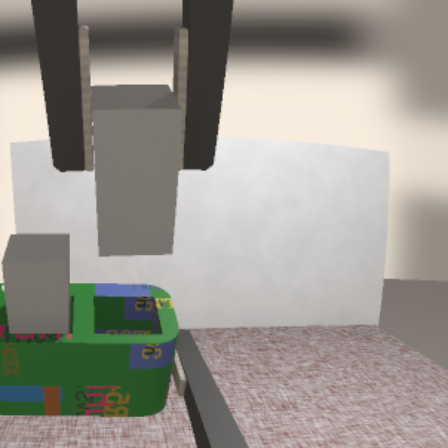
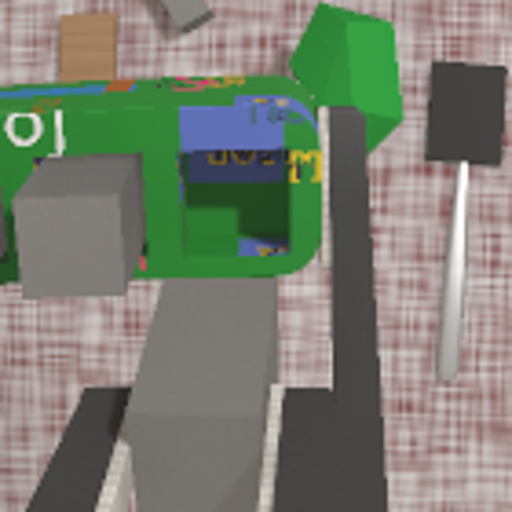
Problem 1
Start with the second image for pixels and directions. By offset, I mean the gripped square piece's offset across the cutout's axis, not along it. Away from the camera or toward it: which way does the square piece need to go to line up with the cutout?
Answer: toward
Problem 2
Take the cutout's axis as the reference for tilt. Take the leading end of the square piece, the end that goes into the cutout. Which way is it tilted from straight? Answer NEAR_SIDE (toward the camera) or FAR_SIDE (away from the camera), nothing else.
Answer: NEAR_SIDE
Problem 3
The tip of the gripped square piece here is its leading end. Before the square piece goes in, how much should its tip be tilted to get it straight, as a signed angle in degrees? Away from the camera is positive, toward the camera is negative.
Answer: +9°
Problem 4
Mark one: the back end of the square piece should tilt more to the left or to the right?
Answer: right
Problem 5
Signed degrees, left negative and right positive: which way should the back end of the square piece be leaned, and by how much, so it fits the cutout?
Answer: +2°
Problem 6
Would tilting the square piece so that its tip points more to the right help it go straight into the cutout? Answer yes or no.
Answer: no
